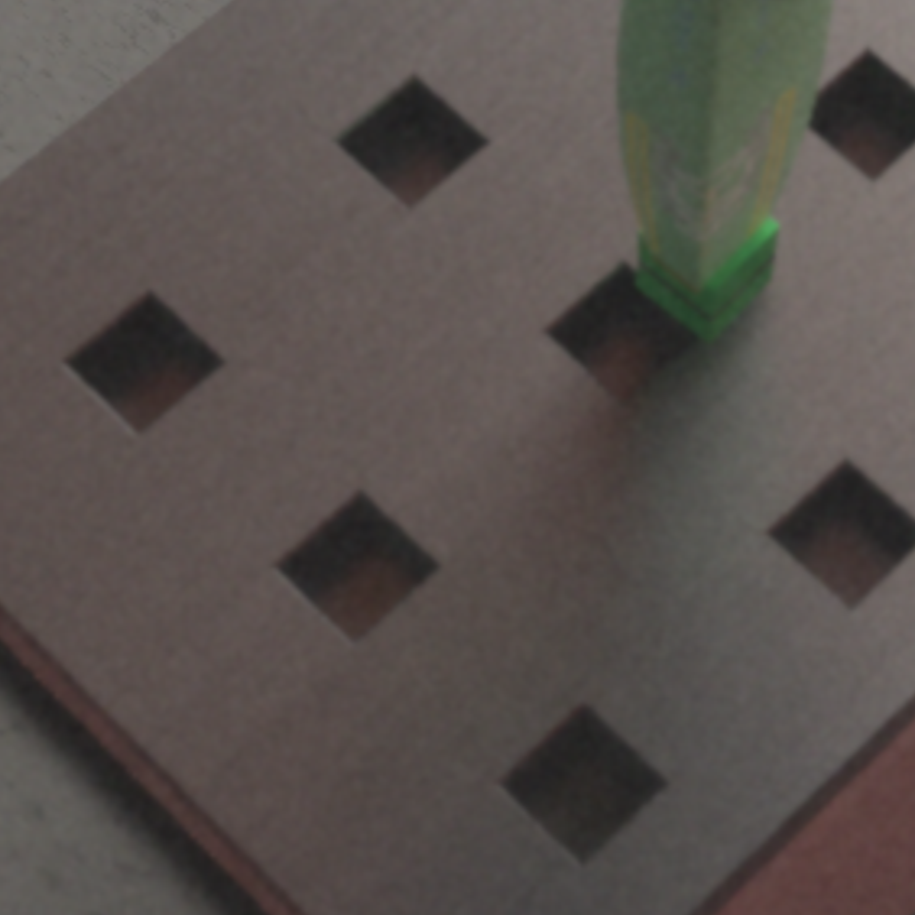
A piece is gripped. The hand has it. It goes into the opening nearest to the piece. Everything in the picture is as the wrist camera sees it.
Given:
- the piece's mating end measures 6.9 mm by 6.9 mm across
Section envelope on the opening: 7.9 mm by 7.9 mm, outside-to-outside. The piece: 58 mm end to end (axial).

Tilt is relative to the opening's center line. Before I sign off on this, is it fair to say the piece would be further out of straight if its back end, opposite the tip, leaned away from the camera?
No

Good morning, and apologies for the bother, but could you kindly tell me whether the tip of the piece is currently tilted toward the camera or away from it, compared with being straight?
Away

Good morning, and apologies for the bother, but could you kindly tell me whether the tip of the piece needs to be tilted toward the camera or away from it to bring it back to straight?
Toward

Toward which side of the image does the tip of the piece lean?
Left

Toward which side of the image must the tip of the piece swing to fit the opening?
Right

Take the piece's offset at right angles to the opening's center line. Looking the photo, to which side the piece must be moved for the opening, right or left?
Left

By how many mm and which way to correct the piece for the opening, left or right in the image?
5.9 mm left

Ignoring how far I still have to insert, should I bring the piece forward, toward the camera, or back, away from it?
I should bring it forward.

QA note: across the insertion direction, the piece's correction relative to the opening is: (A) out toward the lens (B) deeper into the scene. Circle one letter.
A

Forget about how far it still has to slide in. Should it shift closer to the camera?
Yes

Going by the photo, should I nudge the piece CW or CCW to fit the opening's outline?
Nudge it 4° CW.

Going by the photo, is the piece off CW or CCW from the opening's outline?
It's off 4° CCW.

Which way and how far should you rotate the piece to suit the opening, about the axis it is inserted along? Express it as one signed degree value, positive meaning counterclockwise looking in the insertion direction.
-4°
